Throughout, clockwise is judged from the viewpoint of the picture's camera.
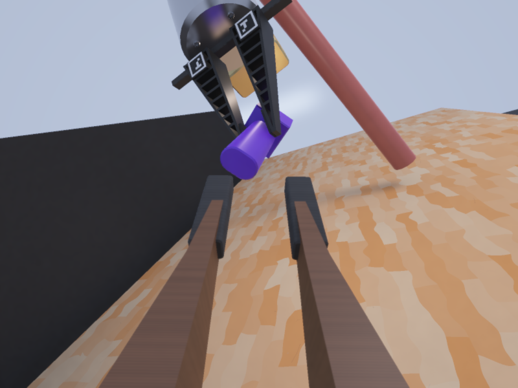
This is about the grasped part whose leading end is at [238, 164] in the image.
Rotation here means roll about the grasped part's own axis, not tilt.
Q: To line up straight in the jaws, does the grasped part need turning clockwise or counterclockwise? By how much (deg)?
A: Clockwise, 26.1 degrees

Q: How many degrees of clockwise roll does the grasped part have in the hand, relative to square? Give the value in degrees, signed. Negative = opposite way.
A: -26.1
